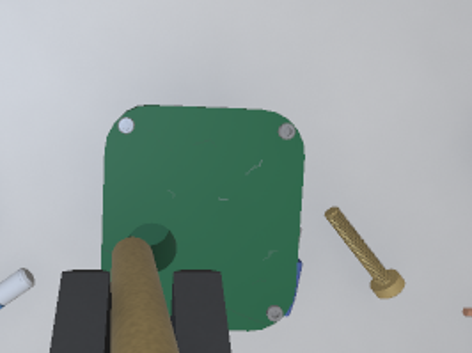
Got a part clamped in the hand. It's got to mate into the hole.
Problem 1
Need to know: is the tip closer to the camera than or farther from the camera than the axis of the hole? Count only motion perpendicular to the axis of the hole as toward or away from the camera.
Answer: farther
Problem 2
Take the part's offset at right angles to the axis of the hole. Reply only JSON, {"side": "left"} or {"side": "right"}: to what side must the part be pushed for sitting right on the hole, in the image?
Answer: {"side": "right"}
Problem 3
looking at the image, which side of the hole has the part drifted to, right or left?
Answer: left
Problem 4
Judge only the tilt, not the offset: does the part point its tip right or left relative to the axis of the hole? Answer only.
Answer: left
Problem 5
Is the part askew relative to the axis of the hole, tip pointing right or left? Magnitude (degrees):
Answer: left, 2.4 degrees
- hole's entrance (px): (151, 248)
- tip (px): (132, 257)
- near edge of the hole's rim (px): (150, 223)
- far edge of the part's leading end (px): (133, 277)
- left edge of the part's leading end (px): (111, 258)
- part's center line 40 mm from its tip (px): (140, 322)
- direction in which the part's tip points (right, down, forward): [-0.07, -0.10, 0.99]
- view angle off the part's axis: 17.6 degrees
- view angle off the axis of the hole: 16.5 degrees
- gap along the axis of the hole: 0.4 mm
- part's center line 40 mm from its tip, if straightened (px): (131, 322)
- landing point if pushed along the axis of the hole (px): (132, 256)
